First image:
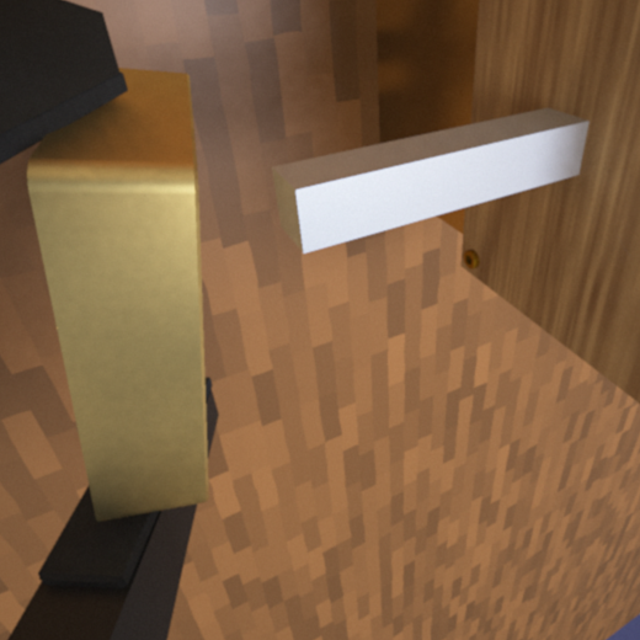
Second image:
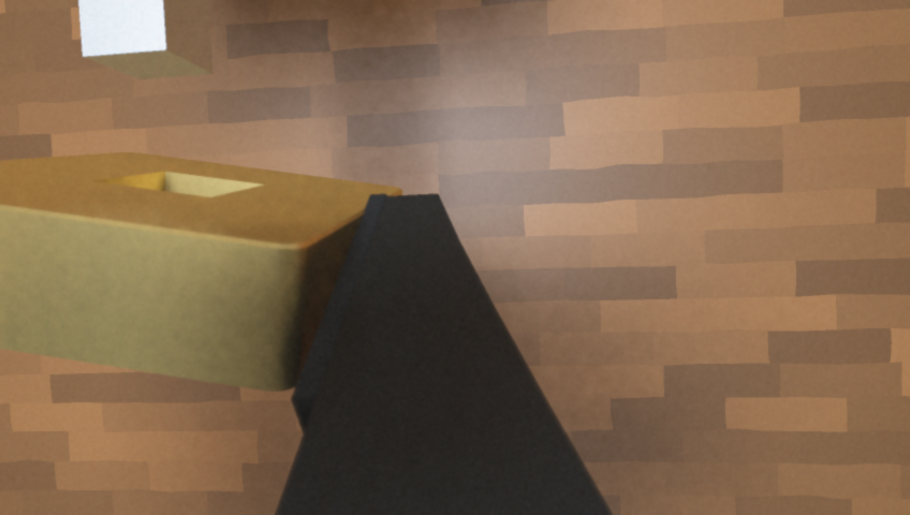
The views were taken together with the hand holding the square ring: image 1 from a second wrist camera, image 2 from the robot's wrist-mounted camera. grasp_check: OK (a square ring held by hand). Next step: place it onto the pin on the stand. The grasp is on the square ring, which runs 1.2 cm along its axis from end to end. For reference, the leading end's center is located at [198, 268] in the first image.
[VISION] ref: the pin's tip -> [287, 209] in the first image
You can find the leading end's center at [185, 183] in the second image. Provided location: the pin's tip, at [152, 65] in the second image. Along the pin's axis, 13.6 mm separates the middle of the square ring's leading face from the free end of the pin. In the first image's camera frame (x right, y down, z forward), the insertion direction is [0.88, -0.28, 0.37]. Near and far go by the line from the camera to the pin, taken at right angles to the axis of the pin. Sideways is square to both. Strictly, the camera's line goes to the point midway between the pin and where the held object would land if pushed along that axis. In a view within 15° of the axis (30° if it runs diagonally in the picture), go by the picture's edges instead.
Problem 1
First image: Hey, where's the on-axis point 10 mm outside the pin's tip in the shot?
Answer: [215, 227]
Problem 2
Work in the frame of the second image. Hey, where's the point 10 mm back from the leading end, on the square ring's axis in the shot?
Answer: [184, 269]
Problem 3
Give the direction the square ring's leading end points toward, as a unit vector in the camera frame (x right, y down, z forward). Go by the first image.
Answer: [0.94, -0.04, 0.33]
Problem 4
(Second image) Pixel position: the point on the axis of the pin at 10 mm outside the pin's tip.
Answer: [157, 154]
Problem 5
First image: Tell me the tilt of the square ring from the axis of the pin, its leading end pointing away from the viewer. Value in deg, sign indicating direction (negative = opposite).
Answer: -4.1
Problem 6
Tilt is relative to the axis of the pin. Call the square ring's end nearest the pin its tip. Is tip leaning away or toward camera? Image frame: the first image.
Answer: toward
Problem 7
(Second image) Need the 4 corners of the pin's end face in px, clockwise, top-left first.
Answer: [82, 56], [165, 49], [212, 73], [140, 79]
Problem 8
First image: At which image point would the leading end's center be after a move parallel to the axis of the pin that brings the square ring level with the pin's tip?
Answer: [296, 241]
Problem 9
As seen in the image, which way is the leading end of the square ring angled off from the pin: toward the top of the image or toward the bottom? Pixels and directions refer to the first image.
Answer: bottom
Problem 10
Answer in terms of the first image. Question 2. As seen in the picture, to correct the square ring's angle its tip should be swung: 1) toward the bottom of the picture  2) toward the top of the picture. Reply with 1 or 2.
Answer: 2
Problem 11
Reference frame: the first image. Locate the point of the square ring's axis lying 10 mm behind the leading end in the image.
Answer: [113, 271]
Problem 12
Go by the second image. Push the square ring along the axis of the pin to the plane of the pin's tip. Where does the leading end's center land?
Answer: [177, 57]
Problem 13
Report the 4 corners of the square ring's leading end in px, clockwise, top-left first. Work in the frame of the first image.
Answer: [189, 70], [198, 170], [209, 509], [198, 310]
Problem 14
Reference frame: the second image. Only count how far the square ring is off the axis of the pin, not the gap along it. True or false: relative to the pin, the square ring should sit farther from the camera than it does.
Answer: True
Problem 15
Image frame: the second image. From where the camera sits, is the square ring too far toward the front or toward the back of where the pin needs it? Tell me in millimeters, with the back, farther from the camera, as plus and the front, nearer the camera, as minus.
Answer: -3.8 mm
